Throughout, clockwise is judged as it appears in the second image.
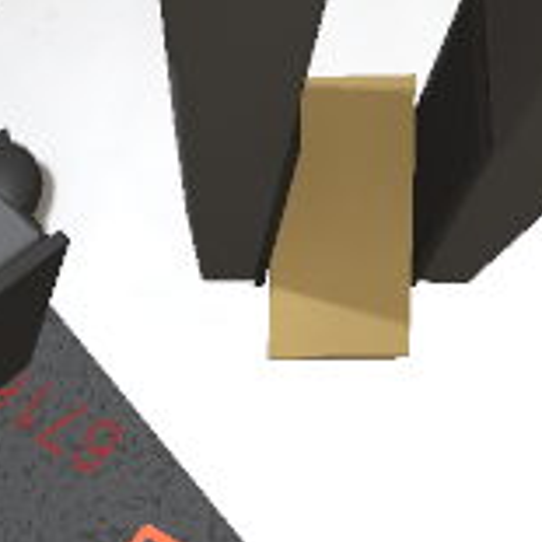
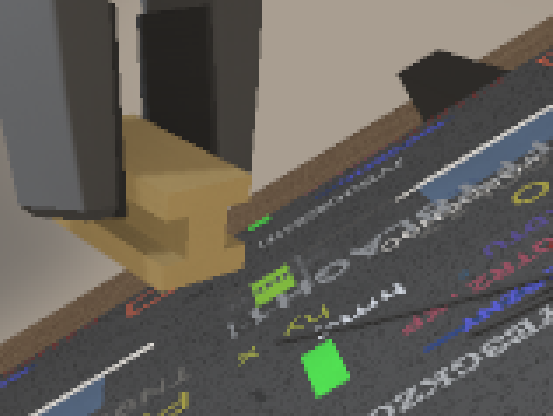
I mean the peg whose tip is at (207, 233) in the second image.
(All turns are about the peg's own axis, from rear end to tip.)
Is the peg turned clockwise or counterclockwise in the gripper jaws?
counterclockwise
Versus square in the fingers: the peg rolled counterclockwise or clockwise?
counterclockwise
